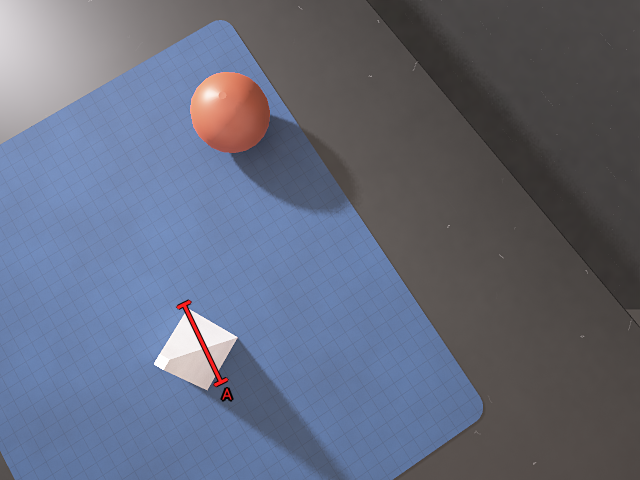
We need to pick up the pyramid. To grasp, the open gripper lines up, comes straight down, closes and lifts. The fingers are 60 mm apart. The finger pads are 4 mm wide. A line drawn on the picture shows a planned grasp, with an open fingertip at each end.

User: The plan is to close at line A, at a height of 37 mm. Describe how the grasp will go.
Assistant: A finger catches its edge, and pushes it aside.
